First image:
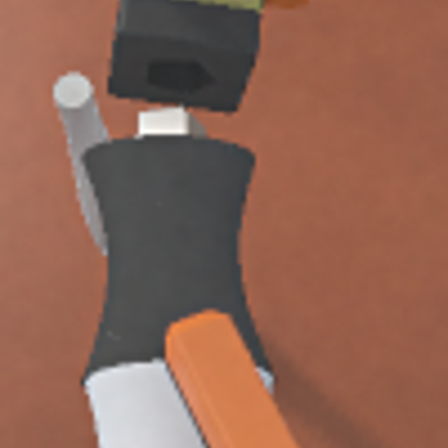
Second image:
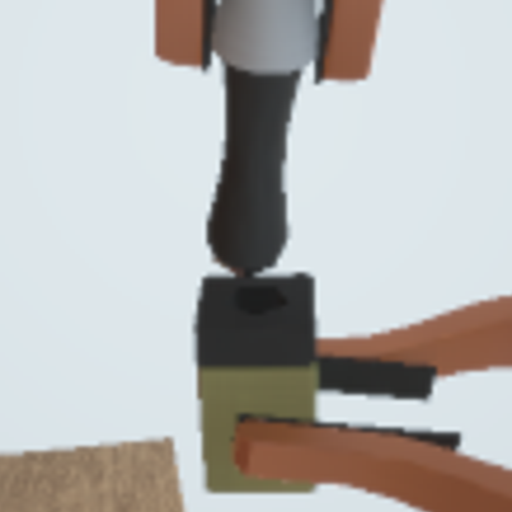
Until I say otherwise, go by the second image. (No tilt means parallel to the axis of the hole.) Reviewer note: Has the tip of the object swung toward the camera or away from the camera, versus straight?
The tip has swung 8° away from the camera.

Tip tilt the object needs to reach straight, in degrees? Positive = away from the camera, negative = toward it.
-8°

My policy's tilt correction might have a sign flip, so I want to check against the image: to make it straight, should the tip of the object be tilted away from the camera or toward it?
The tip should be tilted toward the camera.

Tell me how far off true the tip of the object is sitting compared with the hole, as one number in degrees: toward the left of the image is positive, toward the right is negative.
7°

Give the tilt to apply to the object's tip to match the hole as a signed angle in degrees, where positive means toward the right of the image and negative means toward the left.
+7°

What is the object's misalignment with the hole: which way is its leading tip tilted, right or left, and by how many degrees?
Left, 7 degrees

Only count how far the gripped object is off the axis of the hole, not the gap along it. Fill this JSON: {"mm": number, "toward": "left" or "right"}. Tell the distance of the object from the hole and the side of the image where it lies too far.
{"mm": 1.6, "toward": "left"}

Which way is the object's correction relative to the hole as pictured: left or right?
Right
